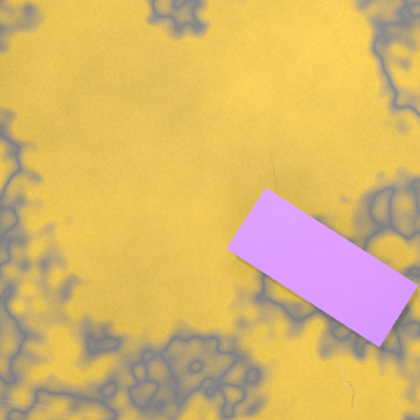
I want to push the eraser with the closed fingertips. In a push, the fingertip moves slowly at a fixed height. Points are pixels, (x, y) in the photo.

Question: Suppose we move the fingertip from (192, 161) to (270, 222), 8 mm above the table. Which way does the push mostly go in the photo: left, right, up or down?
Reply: right

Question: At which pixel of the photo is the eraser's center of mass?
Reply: (322, 265)

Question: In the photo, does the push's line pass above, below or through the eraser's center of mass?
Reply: Through it

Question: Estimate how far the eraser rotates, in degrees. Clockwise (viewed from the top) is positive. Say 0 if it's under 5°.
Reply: 0
